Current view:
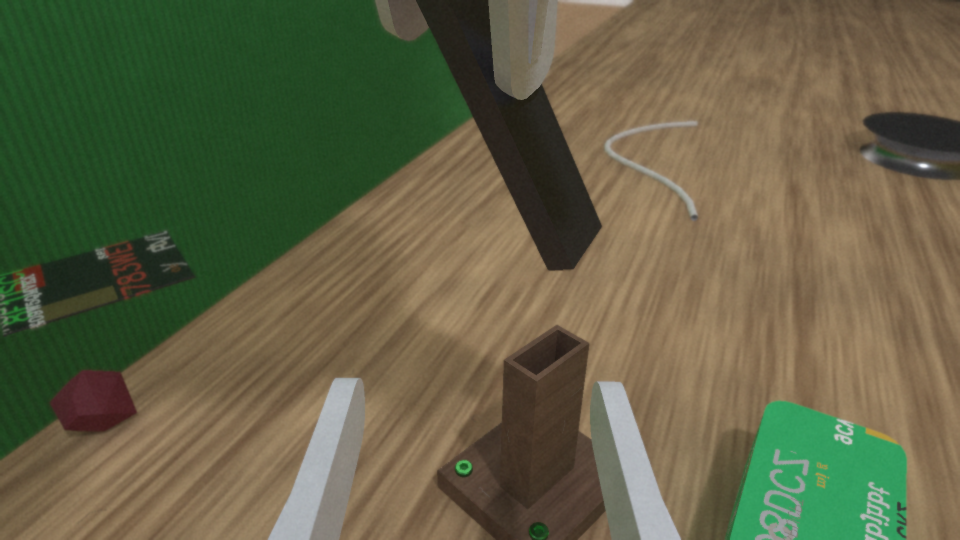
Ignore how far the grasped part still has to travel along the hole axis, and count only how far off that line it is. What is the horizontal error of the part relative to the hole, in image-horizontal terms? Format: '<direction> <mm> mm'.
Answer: right 4.8 mm
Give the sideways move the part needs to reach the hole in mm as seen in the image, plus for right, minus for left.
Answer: -4.8 mm
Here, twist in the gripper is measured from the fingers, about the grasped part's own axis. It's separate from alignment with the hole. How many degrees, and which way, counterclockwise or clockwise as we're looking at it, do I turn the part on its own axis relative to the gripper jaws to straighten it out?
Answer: 11.9 degrees clockwise
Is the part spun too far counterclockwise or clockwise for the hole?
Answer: Counterclockwise
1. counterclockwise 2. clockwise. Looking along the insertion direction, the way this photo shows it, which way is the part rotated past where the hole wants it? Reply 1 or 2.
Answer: 1
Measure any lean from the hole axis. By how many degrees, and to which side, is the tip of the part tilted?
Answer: 26.2° to the right
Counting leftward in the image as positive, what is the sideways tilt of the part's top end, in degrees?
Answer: 26.2°
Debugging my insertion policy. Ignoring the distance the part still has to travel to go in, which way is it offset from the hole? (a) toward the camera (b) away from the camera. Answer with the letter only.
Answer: b
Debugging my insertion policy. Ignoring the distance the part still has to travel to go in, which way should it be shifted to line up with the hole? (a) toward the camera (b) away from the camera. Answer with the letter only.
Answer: a
